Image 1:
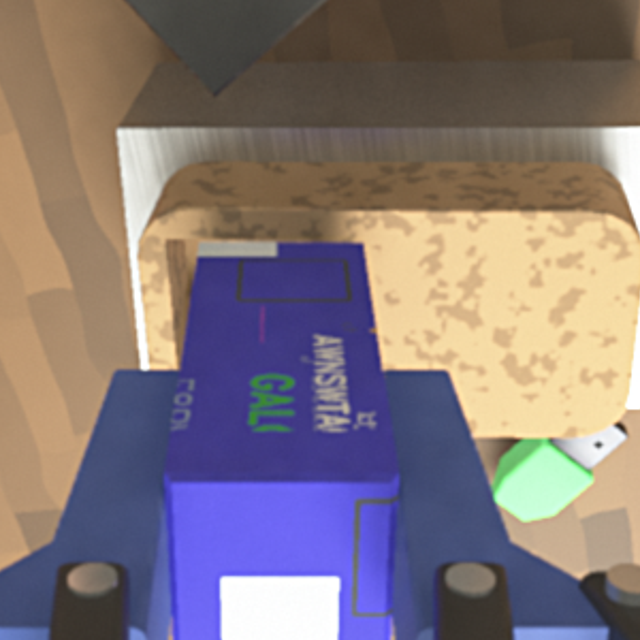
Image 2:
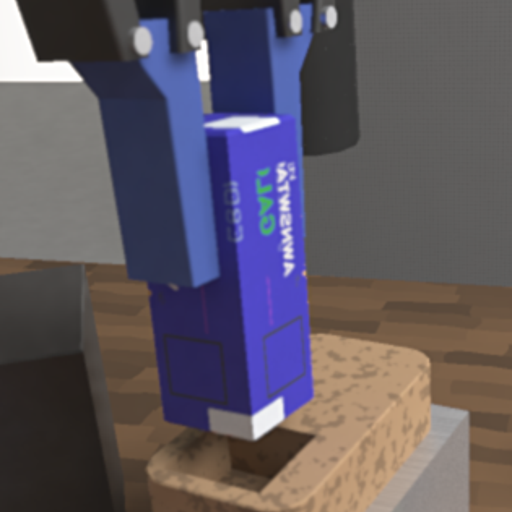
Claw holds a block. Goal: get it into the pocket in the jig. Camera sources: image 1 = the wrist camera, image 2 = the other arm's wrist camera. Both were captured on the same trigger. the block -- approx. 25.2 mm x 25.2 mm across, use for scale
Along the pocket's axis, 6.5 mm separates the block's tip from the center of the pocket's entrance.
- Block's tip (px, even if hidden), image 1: x=281, y=313
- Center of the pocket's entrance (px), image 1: x=249, y=311
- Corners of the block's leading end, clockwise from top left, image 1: x=205, y=245, x=357, y=245, x=353, y=379, x=209, y=379
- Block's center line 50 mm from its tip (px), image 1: x=281, y=488
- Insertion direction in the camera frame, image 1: [0.10, -0.50, 0.86]
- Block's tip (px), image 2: x=240, y=412
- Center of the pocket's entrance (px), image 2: x=240, y=451
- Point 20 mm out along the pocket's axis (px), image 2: x=231, y=374
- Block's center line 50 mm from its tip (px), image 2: x=220, y=201
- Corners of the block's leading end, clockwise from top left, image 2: x=169, y=423, x=228, y=387, x=309, y=401, x=253, y=440
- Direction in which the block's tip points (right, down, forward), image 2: [0.06, 0.93, 0.35]
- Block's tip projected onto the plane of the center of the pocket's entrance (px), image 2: x=243, y=435
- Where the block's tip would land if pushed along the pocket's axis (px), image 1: x=285, y=295

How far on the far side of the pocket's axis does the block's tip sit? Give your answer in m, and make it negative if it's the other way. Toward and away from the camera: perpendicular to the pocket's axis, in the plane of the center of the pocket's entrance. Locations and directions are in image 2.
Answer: 0.007

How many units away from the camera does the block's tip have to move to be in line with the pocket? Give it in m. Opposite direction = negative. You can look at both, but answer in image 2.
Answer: -0.007

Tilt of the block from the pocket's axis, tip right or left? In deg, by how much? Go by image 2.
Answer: Left, 1 deg

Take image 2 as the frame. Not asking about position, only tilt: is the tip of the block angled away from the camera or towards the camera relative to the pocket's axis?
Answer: Towards

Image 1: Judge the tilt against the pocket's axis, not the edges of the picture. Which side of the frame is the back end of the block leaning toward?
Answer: Right

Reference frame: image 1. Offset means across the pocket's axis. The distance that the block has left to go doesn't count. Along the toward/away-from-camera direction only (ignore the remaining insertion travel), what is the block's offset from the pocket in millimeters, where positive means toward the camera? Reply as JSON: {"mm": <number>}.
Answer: {"mm": 5}

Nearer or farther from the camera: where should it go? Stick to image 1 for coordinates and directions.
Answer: farther
